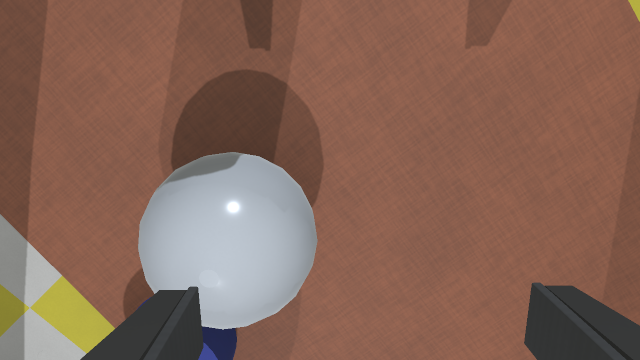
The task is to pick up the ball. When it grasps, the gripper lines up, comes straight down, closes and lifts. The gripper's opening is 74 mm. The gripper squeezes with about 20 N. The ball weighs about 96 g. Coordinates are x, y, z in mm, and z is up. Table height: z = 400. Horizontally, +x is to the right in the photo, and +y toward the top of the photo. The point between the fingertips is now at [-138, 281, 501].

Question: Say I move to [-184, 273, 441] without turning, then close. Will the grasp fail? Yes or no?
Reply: No
